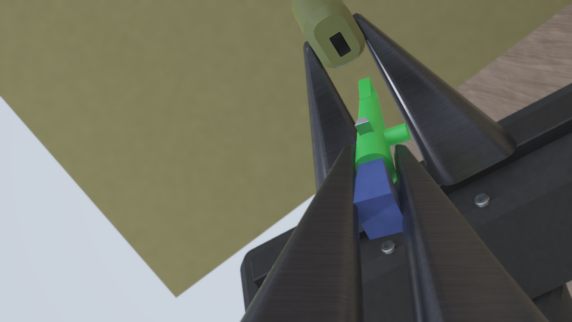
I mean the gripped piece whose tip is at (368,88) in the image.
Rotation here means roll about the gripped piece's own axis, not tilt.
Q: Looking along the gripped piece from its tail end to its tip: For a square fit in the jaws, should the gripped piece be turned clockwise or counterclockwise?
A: Clockwise
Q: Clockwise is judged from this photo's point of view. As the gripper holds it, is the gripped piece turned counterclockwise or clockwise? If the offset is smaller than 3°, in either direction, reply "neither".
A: Counterclockwise
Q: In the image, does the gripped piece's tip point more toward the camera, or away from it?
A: Away
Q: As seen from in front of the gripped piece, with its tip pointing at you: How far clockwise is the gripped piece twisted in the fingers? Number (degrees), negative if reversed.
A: +22
